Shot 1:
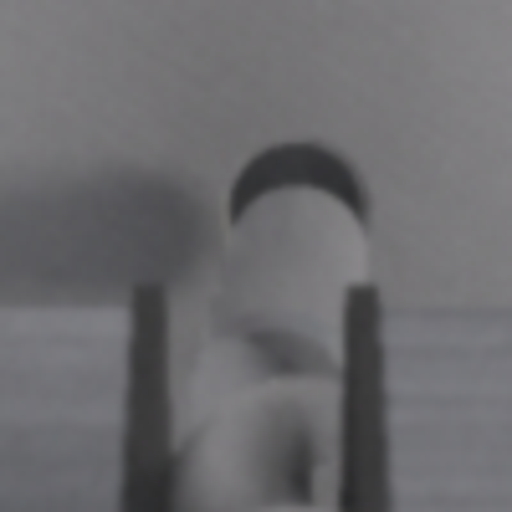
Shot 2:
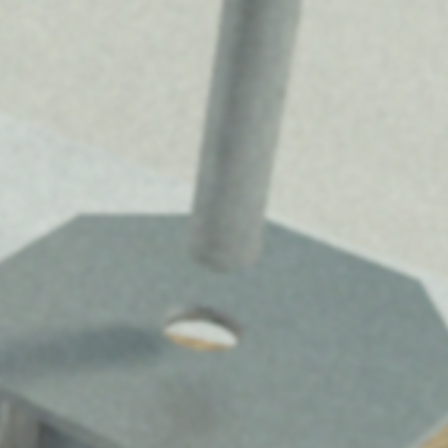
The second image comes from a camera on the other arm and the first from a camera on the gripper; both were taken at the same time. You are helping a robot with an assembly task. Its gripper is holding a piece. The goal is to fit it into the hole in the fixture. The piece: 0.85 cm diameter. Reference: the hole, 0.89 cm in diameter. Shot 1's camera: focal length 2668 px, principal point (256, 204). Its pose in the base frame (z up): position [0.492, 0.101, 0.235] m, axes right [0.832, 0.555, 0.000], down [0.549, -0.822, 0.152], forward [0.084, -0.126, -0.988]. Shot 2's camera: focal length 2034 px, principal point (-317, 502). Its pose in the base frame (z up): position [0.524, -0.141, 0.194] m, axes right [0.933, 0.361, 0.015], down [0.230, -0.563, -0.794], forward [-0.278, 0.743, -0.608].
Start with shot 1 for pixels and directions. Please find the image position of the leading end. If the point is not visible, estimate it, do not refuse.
(297, 251)
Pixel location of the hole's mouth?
(295, 210)
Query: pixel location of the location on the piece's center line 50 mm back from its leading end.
(270, 443)
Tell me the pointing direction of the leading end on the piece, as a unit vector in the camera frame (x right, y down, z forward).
[0.04, -0.15, 0.99]
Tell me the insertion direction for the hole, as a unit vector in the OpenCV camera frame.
[0.00, -0.15, 0.99]
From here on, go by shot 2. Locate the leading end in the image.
(220, 257)
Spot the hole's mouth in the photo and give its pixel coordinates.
(202, 327)
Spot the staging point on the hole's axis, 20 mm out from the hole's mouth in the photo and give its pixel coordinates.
(231, 183)
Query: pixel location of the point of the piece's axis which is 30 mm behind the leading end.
(258, 23)
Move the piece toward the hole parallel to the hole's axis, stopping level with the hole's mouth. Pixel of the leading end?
(205, 331)
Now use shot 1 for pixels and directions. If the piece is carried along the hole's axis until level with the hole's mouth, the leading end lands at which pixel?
(295, 224)
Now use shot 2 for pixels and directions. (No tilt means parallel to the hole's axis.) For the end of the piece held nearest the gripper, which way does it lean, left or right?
left
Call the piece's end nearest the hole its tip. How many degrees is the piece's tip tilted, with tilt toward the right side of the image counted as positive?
2.0°
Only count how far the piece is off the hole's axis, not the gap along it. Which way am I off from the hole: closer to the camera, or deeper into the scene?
Closer to the camera.
